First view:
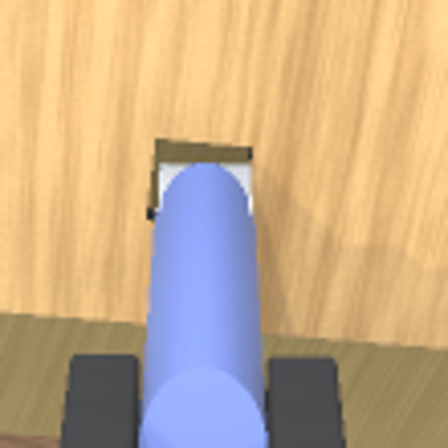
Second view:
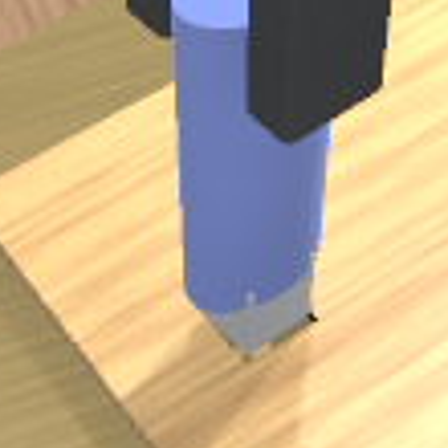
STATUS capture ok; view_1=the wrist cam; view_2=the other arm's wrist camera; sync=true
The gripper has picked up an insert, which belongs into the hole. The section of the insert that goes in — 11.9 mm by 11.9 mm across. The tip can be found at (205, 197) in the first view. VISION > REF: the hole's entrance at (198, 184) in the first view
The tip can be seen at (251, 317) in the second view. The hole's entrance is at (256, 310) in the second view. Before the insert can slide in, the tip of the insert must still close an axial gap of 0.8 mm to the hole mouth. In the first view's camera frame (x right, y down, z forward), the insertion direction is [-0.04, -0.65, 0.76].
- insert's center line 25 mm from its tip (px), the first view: (204, 290)
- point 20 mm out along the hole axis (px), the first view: (202, 270)
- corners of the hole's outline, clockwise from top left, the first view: (155, 138), (253, 147), (240, 229), (145, 220)
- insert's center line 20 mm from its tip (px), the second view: (253, 223)
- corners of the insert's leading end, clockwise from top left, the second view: (203, 314), (255, 280), (299, 321), (248, 356)
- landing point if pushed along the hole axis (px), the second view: (251, 320)
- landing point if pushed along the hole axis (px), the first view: (204, 194)
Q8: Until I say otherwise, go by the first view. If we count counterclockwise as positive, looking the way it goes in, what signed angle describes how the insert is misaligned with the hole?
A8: 6°
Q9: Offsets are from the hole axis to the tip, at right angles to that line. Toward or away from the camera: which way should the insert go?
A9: Toward the camera
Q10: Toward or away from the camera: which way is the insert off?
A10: Away from the camera
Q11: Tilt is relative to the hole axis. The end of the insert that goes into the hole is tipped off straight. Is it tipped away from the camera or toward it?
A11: away
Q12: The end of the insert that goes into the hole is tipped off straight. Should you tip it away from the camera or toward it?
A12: toward
